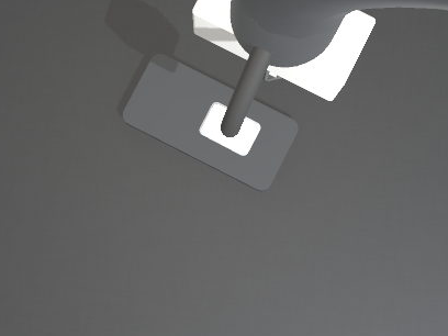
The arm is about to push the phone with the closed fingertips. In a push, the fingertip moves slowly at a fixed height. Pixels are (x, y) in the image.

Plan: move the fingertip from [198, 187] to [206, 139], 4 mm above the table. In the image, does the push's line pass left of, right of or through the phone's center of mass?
Through it

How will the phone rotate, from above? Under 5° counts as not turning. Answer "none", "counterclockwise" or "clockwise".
none
